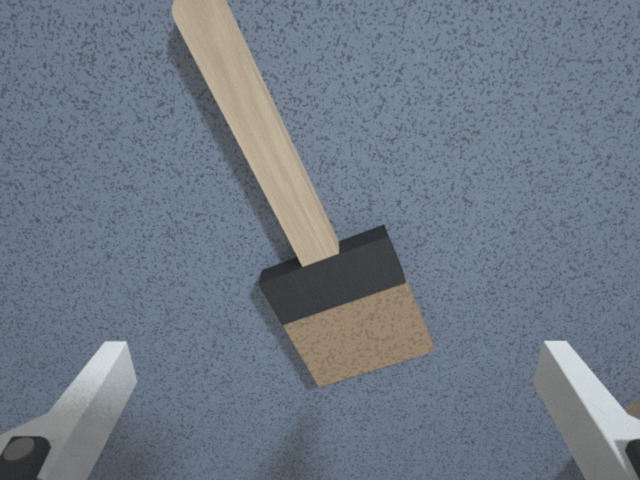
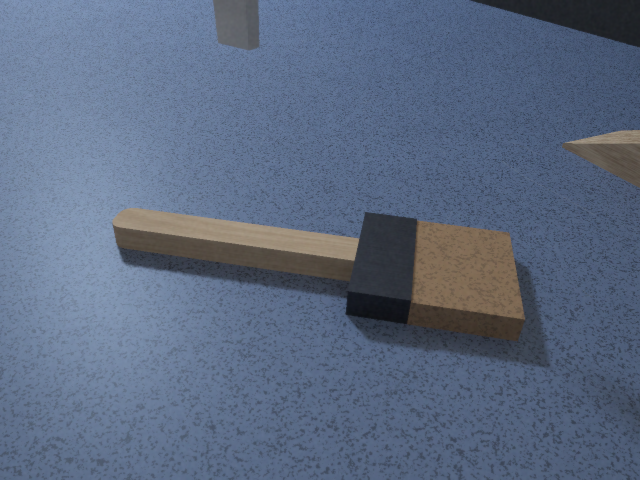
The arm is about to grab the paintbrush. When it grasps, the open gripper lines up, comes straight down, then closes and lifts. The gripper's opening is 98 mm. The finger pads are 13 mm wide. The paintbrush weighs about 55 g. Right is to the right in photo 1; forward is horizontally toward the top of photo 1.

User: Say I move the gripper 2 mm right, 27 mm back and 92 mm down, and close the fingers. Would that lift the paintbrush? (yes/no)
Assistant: no
